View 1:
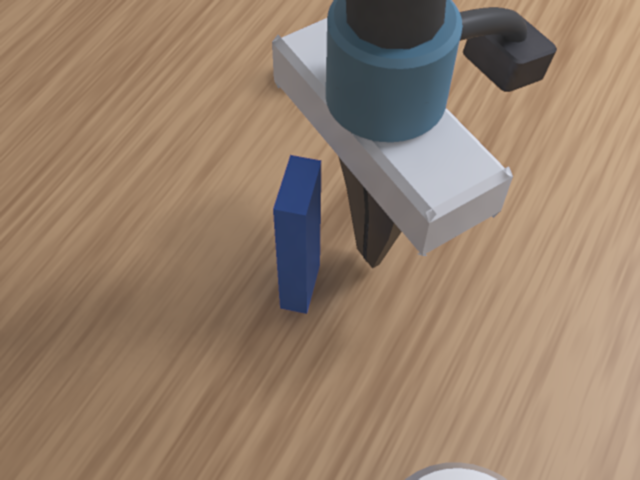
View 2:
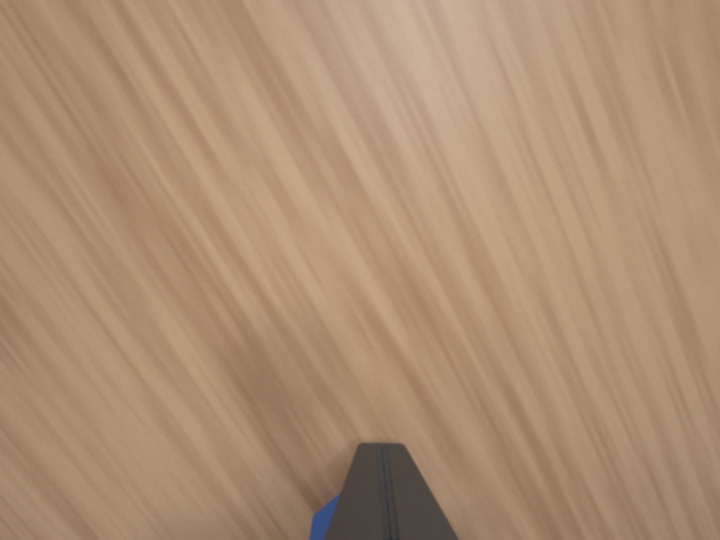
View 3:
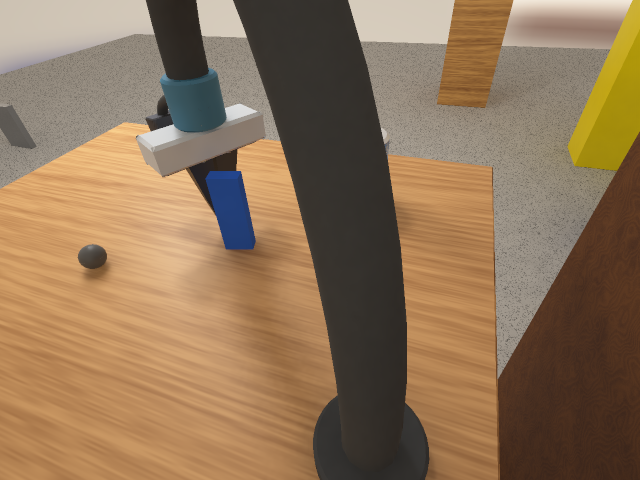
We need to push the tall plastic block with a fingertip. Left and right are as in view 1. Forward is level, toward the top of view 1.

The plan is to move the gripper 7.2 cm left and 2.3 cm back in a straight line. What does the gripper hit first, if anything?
The tall plastic block
